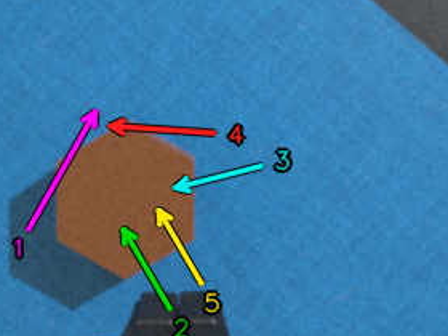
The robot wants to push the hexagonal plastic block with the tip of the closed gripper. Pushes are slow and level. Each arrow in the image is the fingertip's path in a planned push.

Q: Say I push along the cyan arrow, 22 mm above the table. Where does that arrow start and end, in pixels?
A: From (261, 166) to (175, 187)

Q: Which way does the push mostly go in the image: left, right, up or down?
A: left

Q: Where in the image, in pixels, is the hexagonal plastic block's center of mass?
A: (128, 196)

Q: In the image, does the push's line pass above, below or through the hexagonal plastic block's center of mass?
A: Through it

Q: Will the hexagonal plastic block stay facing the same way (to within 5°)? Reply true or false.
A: true
